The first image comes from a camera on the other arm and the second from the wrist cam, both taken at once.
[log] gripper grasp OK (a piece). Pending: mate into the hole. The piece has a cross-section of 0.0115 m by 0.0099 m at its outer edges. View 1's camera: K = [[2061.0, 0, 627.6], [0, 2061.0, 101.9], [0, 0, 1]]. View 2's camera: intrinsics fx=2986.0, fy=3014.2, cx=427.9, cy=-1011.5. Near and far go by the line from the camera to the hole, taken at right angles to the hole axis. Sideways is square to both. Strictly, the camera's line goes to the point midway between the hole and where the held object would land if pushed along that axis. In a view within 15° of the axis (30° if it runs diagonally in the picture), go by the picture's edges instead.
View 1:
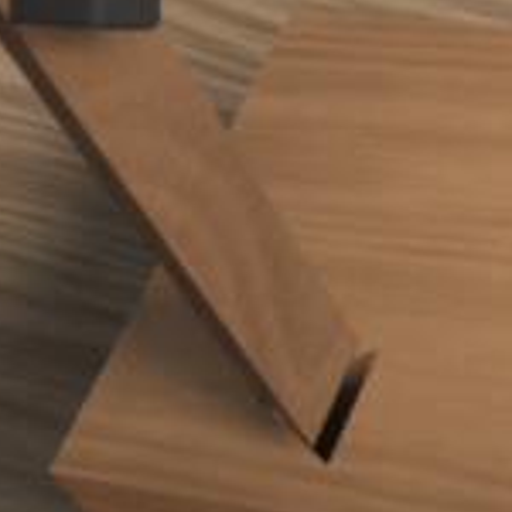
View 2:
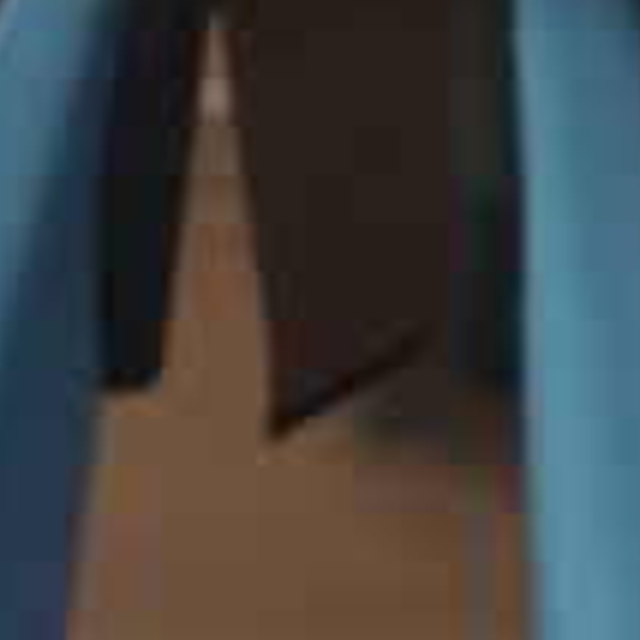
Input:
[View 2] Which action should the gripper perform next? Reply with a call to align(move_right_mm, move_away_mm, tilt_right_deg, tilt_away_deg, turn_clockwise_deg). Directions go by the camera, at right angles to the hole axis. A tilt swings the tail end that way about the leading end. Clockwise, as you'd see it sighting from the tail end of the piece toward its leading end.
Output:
align(-0.3, -0.2, 0, 0, 0)
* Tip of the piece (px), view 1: (305, 388)
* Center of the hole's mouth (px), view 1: (319, 401)
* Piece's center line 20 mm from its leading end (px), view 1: (219, 263)
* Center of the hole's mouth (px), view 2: (336, 323)
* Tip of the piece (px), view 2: (341, 305)
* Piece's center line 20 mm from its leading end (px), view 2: (331, 188)
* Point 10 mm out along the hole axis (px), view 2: (332, 268)
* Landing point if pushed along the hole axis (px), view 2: (342, 318)
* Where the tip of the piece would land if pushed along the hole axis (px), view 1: (315, 403)
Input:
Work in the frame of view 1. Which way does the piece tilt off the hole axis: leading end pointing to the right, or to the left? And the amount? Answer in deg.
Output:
0 degrees
